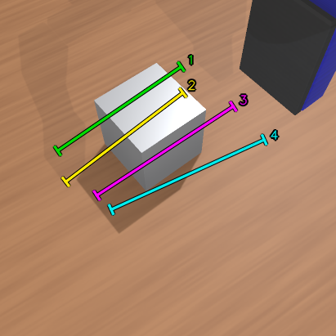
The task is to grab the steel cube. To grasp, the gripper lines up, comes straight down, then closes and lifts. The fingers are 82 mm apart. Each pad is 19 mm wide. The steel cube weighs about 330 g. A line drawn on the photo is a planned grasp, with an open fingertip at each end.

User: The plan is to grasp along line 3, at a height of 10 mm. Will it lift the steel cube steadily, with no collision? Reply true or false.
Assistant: true
